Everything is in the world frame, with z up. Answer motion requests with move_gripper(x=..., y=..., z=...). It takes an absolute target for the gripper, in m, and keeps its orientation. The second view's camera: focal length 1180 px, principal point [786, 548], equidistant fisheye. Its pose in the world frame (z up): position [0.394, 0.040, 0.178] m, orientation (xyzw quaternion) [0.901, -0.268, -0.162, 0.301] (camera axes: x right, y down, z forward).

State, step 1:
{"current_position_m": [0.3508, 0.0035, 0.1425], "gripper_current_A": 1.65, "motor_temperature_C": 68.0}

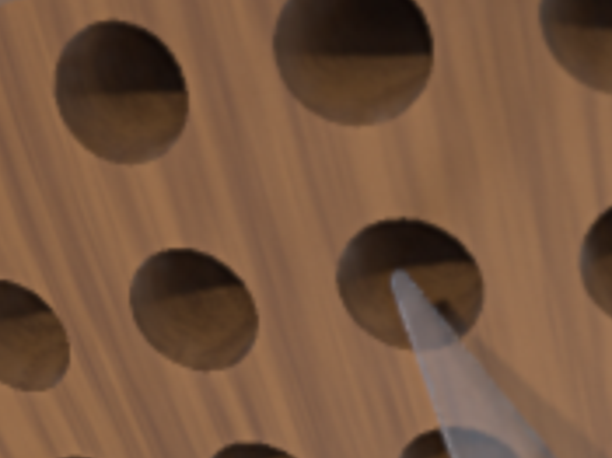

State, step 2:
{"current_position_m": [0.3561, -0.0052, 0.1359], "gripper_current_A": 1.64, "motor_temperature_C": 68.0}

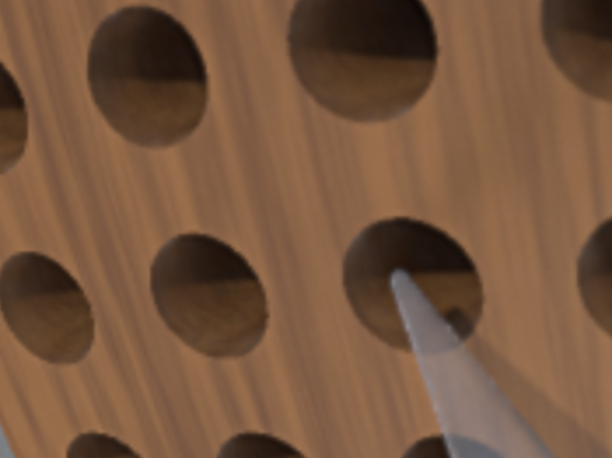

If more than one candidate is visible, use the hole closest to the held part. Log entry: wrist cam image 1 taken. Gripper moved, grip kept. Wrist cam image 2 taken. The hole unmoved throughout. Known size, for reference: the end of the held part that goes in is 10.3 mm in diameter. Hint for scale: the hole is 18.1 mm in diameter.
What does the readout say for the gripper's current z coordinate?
0.1359
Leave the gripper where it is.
move_gripper(x=0.3561, y=-0.0052, z=0.1359)
